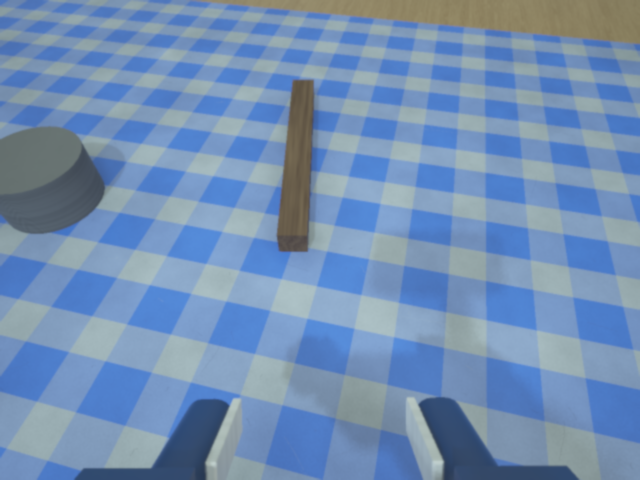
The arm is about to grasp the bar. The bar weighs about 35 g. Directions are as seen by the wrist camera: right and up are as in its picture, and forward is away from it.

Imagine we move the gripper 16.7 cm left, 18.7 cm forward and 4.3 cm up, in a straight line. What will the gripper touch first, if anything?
The table
